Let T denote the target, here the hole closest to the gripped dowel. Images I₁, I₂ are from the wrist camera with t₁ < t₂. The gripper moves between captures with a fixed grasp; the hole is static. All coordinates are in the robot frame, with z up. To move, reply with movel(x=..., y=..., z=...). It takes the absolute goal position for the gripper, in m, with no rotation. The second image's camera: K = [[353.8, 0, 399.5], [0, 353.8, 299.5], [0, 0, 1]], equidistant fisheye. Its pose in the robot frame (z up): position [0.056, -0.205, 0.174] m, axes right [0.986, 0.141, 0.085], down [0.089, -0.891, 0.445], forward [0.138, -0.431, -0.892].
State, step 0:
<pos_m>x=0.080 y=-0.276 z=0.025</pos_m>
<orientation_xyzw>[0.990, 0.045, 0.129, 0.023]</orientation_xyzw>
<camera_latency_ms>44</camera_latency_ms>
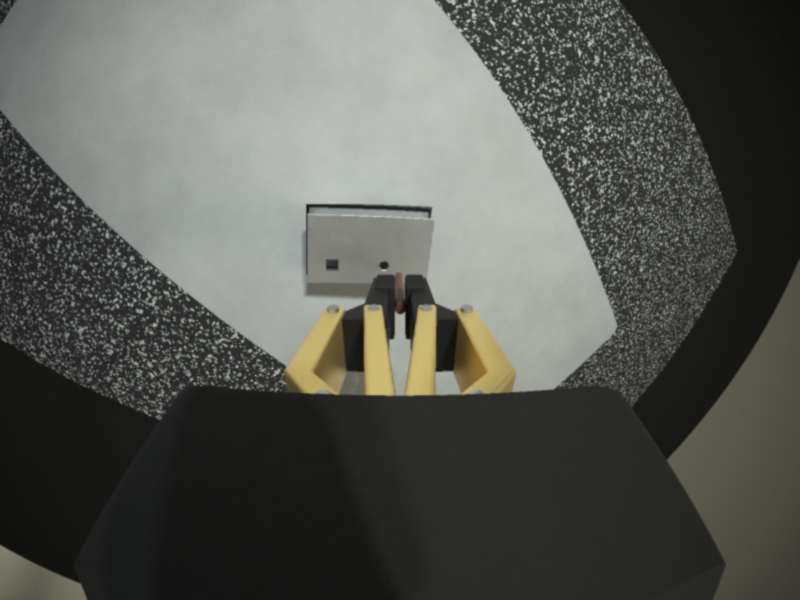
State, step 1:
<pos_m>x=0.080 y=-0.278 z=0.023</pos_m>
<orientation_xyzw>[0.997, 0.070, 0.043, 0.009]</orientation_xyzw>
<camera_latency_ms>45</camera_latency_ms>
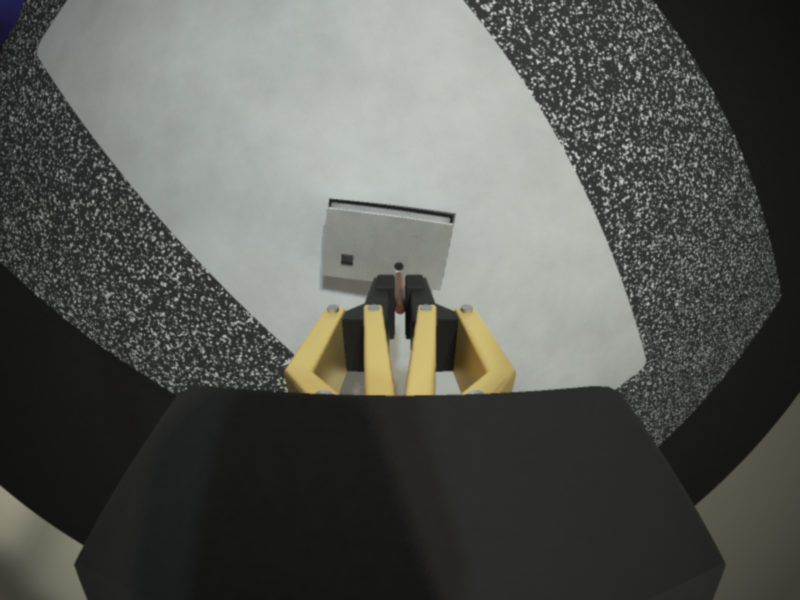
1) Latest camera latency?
45 ms
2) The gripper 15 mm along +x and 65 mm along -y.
movel(x=0.095, y=-0.343, z=0.023)
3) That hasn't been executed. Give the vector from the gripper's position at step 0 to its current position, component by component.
x=0.000 y=-0.002 z=-0.002
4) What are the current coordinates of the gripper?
x=0.080 y=-0.278 z=0.023
